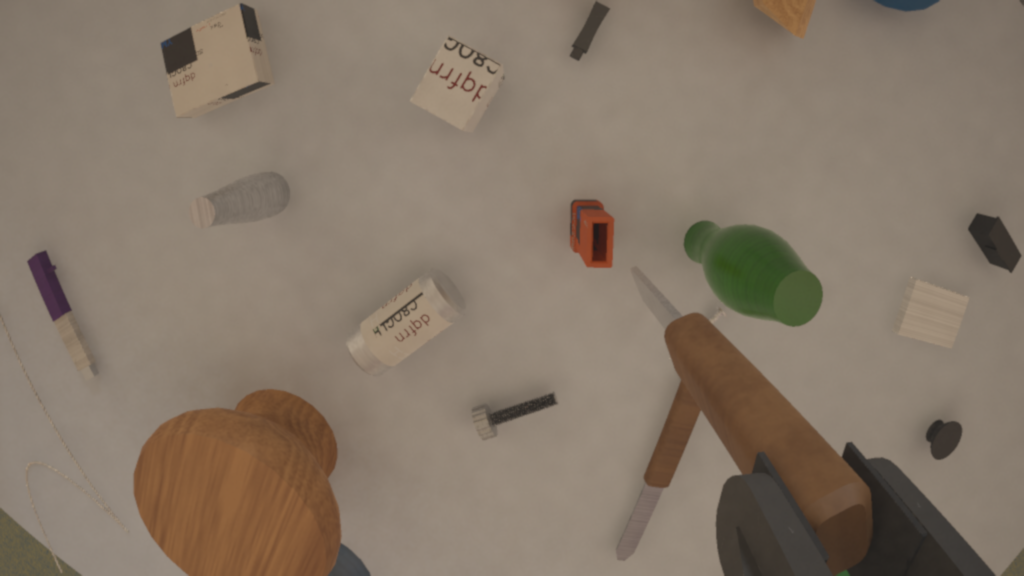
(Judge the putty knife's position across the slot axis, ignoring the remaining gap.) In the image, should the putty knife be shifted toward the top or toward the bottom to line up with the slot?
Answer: Toward the top
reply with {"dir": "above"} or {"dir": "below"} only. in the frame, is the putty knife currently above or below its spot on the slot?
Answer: {"dir": "below"}
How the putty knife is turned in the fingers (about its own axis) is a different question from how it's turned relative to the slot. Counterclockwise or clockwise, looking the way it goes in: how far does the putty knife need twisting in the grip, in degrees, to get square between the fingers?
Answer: clockwise, 24 degrees
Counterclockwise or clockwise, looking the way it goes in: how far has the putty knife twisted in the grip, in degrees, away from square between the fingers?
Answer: counterclockwise, 24 degrees
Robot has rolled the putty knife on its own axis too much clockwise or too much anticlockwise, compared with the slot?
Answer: anticlockwise
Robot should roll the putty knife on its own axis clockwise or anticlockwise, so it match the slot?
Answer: clockwise
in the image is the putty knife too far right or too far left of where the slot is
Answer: too far right
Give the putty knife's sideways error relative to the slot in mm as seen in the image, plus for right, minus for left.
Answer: +6.2 mm
